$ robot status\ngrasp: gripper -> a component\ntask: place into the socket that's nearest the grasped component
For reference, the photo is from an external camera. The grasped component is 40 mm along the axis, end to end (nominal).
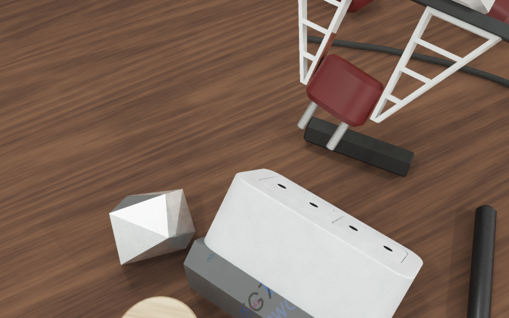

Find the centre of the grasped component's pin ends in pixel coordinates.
(314,137)
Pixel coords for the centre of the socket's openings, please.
(297,195)
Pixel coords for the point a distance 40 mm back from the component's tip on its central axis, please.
(357,69)
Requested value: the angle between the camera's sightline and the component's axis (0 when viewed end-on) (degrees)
79°
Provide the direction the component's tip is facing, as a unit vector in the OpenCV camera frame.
[-0.50, 0.82, 0.28]
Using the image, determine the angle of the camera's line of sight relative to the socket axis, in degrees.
76°
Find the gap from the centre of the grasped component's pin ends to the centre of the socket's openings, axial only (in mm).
29 mm
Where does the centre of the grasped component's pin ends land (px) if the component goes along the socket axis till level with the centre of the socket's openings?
(289,187)
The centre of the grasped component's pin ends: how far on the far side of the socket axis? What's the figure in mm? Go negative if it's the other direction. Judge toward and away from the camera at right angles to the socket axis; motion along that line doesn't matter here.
6
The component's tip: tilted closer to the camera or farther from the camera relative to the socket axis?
Farther
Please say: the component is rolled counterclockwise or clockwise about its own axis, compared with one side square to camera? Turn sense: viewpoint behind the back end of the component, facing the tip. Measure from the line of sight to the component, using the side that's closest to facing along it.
Clockwise
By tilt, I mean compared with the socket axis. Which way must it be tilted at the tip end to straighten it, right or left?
right
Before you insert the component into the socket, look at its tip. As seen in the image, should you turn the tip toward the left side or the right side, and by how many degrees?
The right side, 5 degrees
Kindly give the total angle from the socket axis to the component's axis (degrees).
6°
